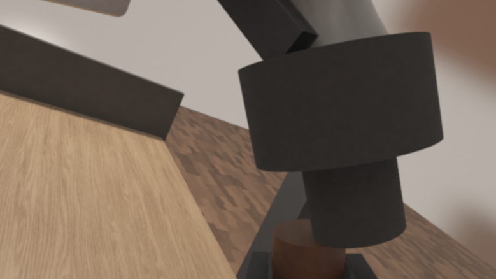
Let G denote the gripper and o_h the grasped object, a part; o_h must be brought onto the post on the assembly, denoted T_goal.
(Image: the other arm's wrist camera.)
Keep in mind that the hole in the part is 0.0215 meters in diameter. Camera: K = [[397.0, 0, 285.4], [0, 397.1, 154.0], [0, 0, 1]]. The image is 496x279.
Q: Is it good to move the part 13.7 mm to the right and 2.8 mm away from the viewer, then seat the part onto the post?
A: No. That move goes the wrong way. Swing the part's back end 13° to the right, pivoting on its leading end. Move the part 13.7 mm to the left and 2.8 mm away from the viewer. Then slide it straight on.
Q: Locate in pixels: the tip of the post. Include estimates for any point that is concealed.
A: (309, 231)
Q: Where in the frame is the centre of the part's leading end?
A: (358, 230)
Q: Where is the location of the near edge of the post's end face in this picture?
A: (306, 246)
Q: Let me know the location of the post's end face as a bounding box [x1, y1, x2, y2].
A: [273, 219, 346, 246]
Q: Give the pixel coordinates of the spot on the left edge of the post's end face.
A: (273, 228)
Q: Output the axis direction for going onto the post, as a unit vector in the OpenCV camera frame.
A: [-0.04, 0.98, 0.18]
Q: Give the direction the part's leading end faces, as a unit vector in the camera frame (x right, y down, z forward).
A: [0.18, 0.98, 0.13]
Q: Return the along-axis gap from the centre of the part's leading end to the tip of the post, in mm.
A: 2.9 mm
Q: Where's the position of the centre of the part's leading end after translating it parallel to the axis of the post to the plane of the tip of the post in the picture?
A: (358, 239)
